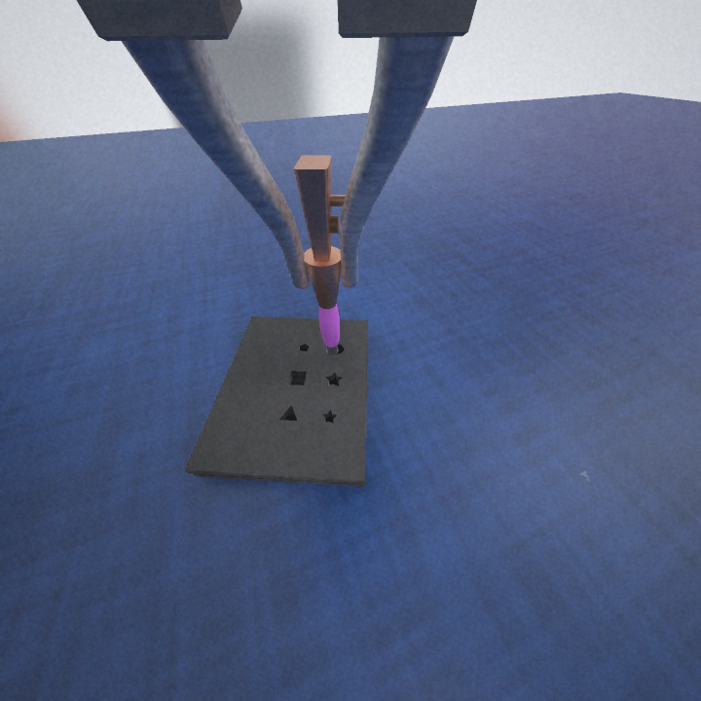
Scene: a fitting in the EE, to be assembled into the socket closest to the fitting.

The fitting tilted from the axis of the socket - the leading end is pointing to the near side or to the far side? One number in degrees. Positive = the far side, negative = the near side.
-1.3

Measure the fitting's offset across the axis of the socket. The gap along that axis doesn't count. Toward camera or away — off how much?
5.1 mm toward the camera.

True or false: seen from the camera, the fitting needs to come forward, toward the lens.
False

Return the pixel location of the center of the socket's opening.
[337, 348]

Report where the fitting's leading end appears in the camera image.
[332, 351]

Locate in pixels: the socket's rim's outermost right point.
[343, 348]

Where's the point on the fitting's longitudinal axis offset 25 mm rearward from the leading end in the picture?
[328, 310]

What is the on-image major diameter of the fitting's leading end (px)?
12 px

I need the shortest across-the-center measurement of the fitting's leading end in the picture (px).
9 px

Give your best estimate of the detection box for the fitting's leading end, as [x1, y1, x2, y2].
[326, 346, 338, 355]

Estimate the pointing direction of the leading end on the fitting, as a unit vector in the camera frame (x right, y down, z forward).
[0.00, 0.63, 0.77]

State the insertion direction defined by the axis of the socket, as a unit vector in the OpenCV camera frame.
[0.01, 0.62, 0.79]

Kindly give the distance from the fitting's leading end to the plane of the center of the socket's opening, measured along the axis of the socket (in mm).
5.1 mm

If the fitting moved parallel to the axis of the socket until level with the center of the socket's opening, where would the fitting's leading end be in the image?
[333, 357]
